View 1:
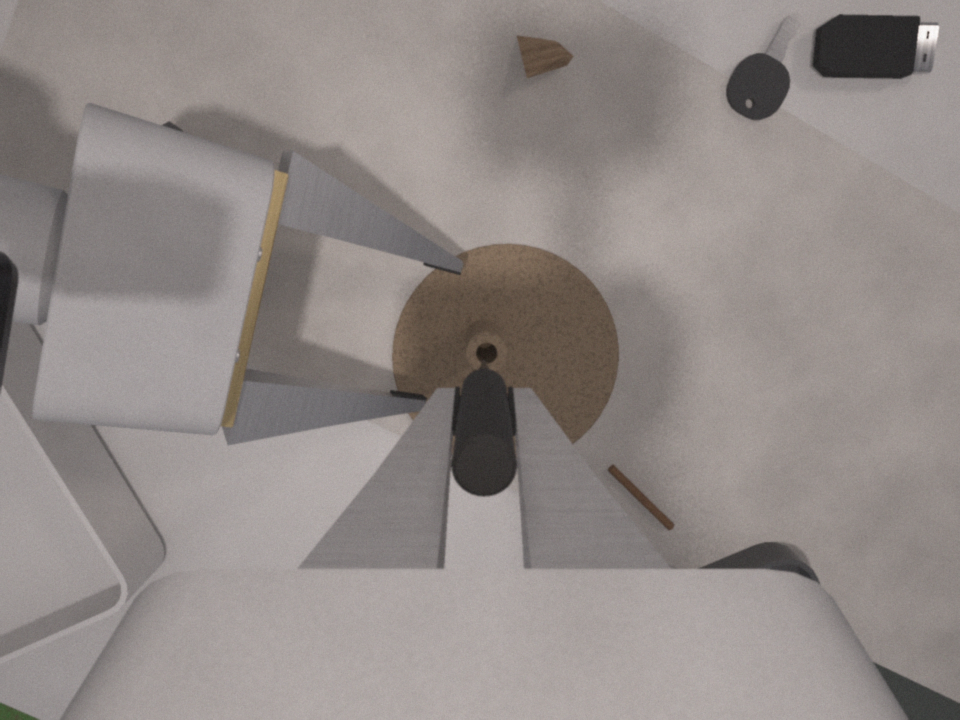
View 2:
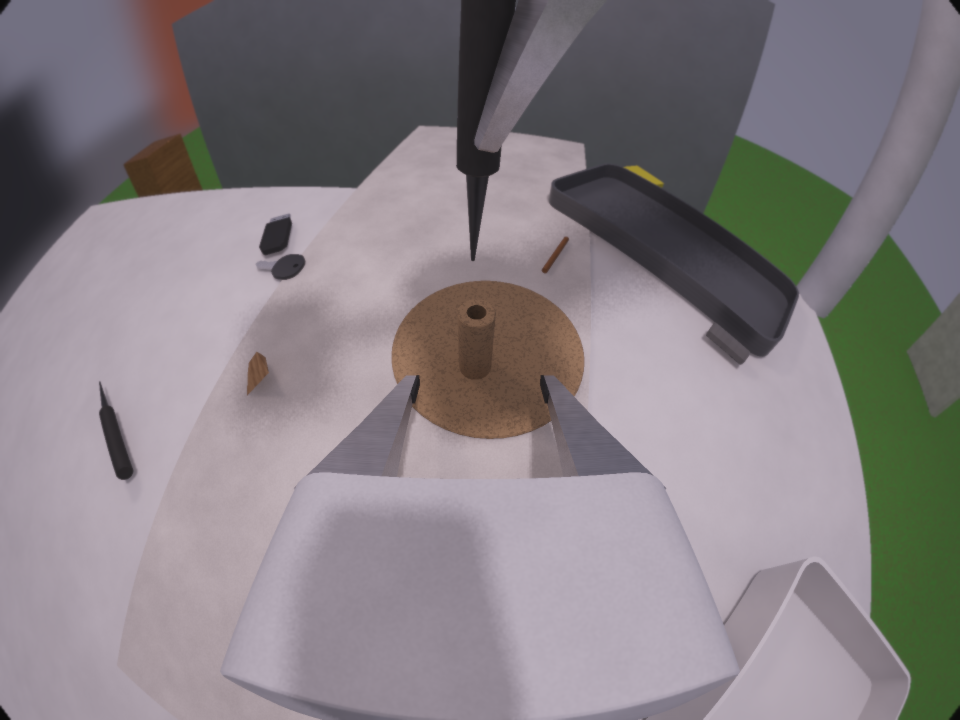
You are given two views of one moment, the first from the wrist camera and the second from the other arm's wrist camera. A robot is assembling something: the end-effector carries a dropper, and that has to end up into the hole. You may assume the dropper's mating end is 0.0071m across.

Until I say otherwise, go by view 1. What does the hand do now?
Shift the dropper 1.9 mm to the right and 2.5 mm toward the bottom of the picture. Then guide it straight in.
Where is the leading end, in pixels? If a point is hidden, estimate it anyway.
[484, 362]
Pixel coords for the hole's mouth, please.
[486, 353]
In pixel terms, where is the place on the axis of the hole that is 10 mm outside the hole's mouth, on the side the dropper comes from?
[487, 358]
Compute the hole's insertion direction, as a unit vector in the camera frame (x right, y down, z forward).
[-0.03, -0.19, 0.98]
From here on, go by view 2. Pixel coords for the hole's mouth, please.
[476, 312]
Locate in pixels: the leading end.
[472, 259]
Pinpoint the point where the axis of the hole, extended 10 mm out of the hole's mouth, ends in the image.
[477, 295]
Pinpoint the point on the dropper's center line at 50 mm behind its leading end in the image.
[480, 123]
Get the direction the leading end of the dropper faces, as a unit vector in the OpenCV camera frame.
[-0.05, 0.55, 0.83]
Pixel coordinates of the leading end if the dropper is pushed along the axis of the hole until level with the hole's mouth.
[472, 316]
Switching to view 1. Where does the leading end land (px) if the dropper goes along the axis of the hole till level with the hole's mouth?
[481, 346]
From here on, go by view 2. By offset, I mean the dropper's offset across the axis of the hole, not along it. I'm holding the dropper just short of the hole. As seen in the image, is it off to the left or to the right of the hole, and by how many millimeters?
To the left, 1.8 mm
